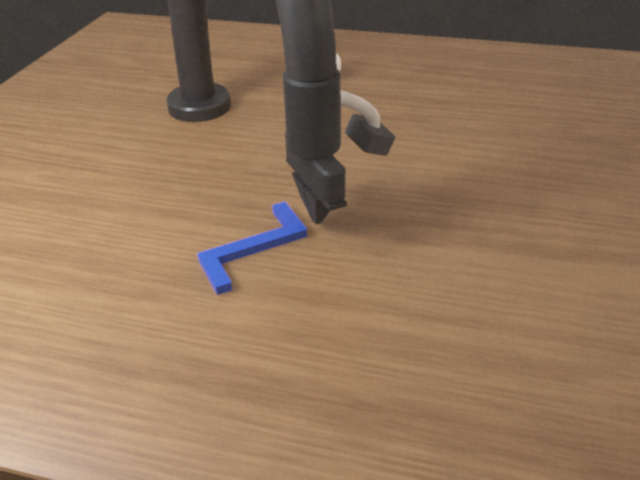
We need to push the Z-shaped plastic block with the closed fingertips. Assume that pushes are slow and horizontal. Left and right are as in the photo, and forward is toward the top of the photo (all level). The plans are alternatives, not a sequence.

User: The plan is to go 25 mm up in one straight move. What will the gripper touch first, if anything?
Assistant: Nothing

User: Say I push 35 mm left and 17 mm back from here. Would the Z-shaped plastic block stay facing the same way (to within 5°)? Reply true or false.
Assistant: true

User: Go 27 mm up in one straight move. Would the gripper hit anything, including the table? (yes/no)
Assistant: no

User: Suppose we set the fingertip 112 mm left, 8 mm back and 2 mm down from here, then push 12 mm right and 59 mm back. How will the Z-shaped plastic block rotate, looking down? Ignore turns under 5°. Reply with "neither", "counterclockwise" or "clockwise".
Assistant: counterclockwise

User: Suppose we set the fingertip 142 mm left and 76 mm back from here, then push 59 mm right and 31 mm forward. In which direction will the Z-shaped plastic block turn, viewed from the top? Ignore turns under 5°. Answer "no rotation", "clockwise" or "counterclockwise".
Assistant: no rotation

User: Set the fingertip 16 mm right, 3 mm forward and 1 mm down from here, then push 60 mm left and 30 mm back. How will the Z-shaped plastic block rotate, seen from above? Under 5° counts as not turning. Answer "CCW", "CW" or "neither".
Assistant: neither
